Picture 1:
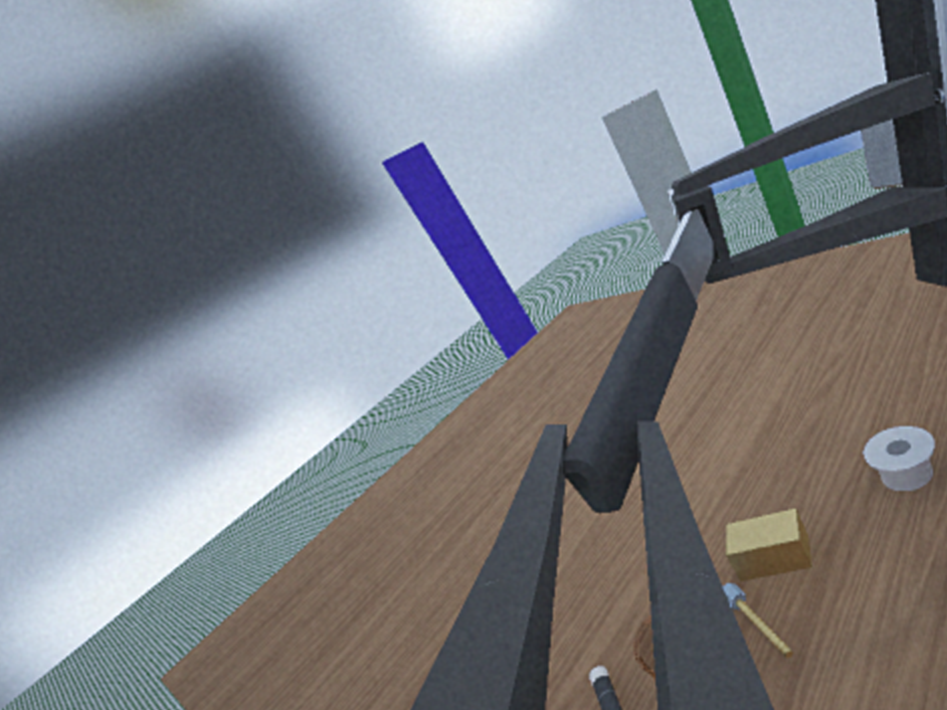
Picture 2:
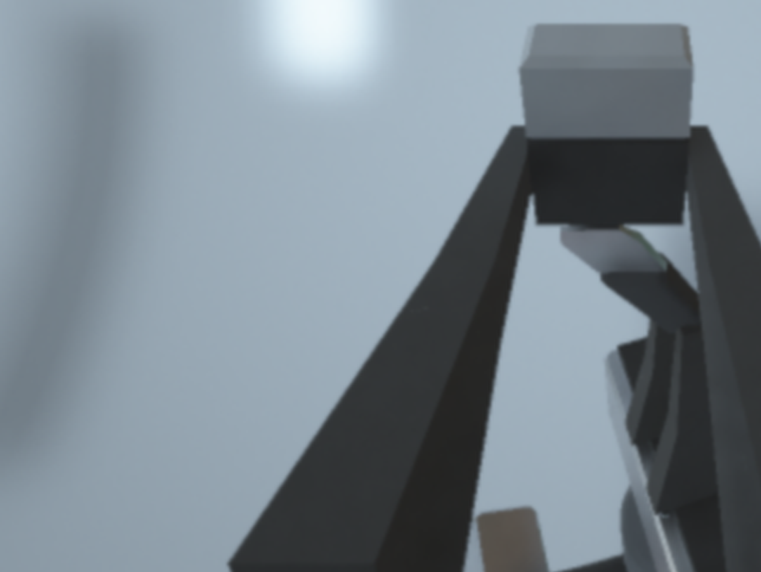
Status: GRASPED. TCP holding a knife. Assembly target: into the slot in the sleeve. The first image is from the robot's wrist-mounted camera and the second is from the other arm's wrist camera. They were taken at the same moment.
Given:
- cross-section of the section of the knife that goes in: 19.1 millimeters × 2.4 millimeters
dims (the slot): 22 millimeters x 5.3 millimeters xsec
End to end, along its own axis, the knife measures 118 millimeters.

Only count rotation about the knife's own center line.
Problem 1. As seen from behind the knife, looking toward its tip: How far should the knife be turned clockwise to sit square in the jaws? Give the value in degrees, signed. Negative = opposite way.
28.3

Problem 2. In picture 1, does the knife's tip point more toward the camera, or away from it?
away
